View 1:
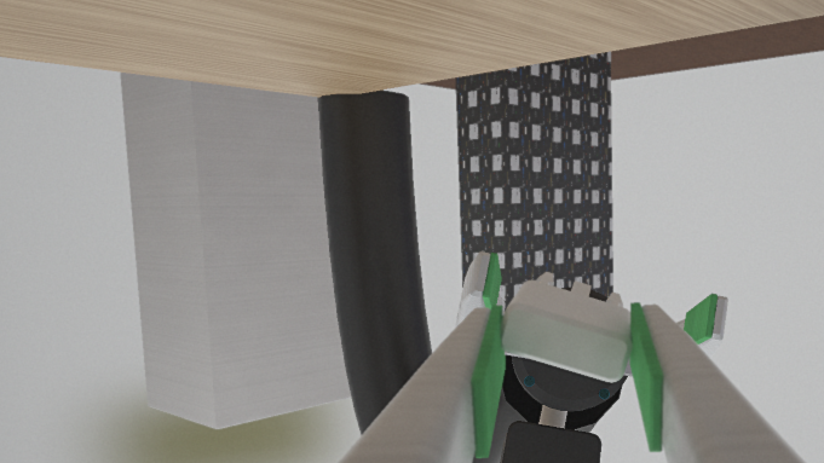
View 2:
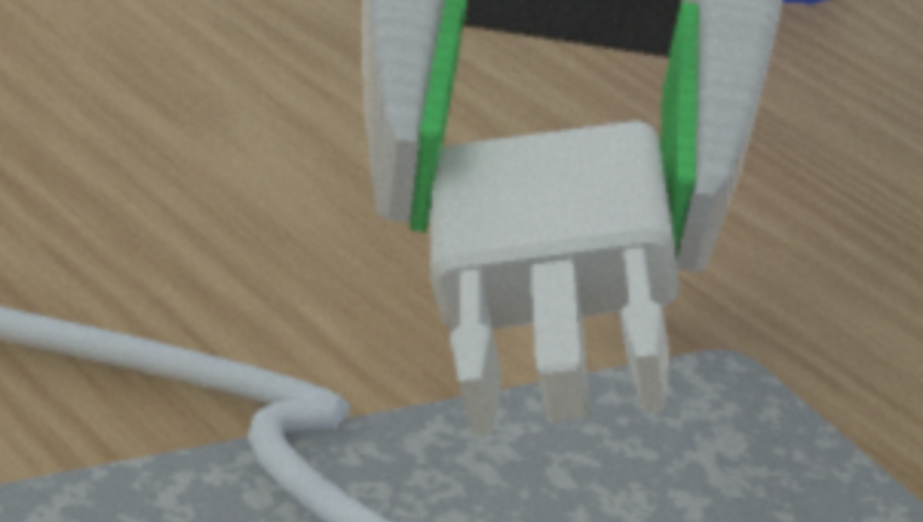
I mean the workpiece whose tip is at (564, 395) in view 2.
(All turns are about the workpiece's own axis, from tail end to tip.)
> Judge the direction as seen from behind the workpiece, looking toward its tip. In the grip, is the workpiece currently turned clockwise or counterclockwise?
Clockwise

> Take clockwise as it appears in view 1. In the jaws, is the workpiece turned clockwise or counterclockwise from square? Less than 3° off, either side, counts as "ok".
Clockwise

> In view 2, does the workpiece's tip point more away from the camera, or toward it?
Toward
